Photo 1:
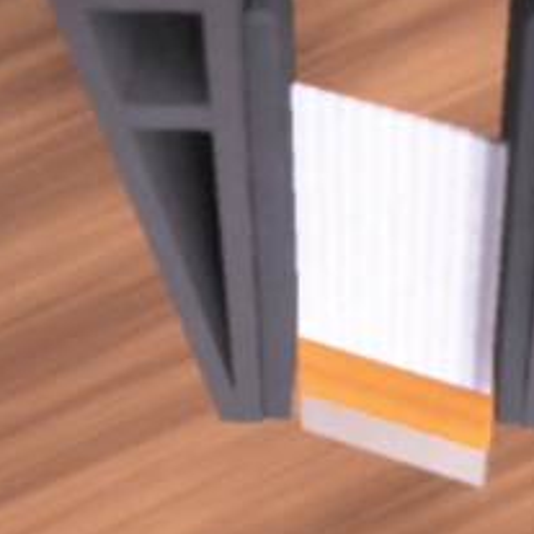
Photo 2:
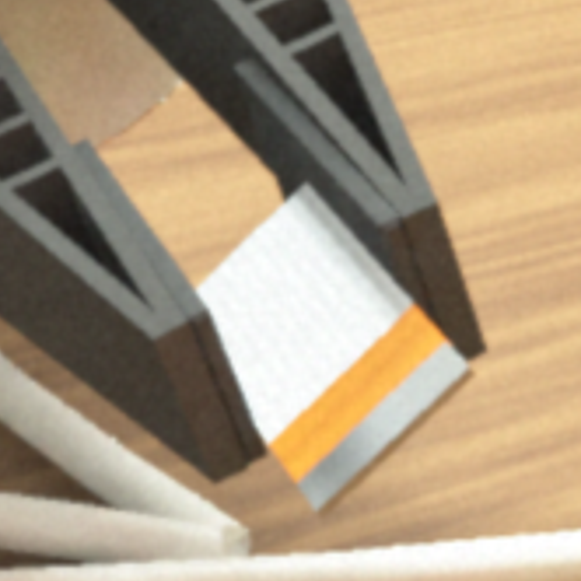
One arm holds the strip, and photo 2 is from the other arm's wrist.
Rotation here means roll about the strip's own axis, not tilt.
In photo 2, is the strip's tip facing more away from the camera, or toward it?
toward

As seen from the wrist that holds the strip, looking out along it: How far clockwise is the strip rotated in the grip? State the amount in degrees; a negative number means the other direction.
22
